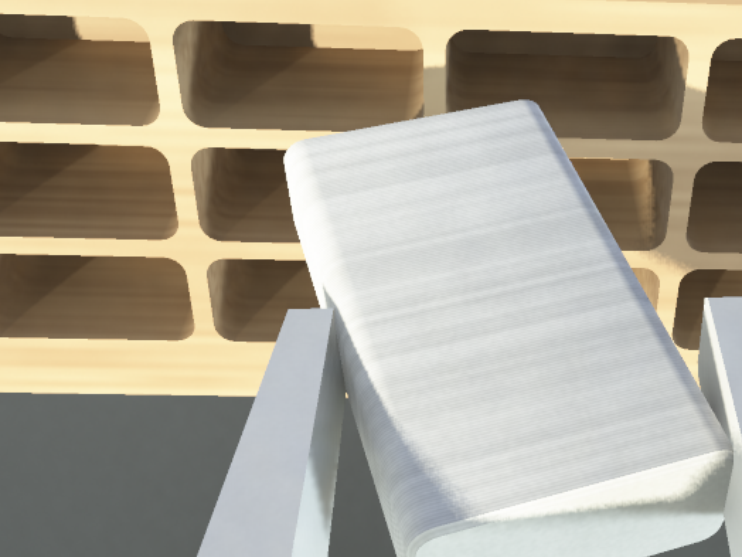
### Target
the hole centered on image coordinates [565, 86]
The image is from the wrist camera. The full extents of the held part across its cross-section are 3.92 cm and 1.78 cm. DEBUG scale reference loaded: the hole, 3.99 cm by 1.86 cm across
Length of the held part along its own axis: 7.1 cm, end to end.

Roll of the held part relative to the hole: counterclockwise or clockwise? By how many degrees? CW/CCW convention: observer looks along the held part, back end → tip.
Counterclockwise, 3°
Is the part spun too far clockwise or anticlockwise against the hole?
anticlockwise
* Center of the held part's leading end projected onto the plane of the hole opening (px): (423, 102)
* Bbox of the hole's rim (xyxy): [445, 28, 691, 141]
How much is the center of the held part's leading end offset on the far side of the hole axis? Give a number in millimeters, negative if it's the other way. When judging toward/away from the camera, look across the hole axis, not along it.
2.9
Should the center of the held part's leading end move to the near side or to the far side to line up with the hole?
Near side
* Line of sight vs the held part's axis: 40°
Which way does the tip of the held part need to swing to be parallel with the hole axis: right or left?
Right
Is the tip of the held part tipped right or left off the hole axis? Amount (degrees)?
Left, 17°
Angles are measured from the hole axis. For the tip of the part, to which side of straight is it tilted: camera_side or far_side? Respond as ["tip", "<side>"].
["tip", "camera_side"]
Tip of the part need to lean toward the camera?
No
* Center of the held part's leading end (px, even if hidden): (416, 164)
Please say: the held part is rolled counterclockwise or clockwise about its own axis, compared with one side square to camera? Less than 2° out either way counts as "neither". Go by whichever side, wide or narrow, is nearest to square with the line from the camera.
Clockwise
